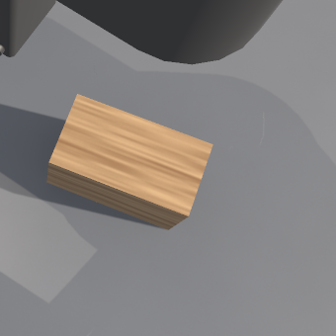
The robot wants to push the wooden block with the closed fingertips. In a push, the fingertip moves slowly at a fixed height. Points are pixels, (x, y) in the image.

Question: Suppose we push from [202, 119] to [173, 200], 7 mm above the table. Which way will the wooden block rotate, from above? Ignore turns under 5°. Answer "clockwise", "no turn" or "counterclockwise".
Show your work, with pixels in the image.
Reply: In the image, it goes mostly down.
The center of mass is at [124, 164]. Projected to the push's height, it's at [121, 169].
The push's line passes right of the center of mass.
Pushing down, right of the center of mass, turns it clockwise.
Answer: clockwise
